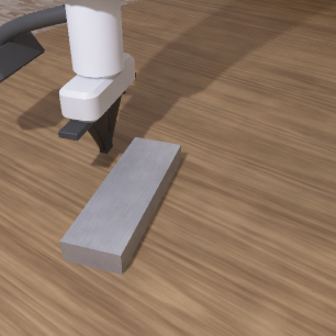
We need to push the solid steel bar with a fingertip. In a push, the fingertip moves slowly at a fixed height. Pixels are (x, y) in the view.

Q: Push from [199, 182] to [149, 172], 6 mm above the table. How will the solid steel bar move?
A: It slides, and turns counterclockwise by about 15° (seen from above).
